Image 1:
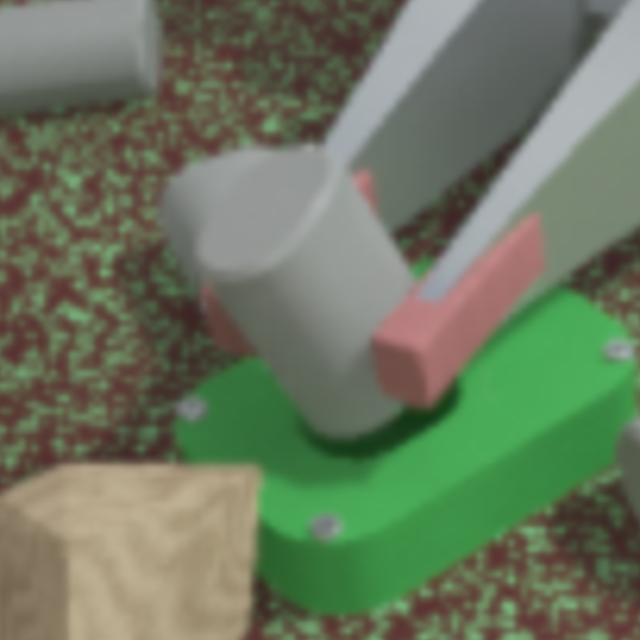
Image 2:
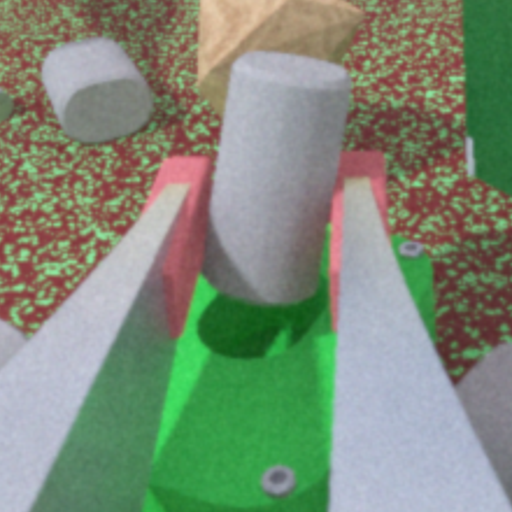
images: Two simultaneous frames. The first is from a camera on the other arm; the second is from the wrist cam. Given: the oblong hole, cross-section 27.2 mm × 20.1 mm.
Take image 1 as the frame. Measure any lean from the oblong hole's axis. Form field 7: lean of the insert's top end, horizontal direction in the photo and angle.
Left, 19.6°
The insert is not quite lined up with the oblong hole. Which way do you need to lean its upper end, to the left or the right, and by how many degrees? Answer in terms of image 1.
To the right, 19.6°
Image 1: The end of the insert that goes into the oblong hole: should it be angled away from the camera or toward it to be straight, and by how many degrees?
Toward the camera, 2.9°
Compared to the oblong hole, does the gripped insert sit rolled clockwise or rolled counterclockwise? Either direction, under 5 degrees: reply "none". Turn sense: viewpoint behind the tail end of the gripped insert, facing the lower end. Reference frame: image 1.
counterclockwise
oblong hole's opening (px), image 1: x=380, y=405
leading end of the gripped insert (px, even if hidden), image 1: x=376, y=373
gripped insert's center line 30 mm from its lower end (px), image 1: x=285, y=239
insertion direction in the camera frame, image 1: [0.08, 0.70, 0.71]
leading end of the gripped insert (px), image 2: x=259, y=276
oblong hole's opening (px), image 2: x=264, y=307
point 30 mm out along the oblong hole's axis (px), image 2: x=244, y=152
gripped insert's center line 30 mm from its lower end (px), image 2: x=287, y=105
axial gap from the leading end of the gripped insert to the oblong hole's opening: 6.4 mm
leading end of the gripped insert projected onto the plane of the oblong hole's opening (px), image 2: x=263, y=307
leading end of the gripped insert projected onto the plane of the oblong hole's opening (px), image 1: x=381, y=405
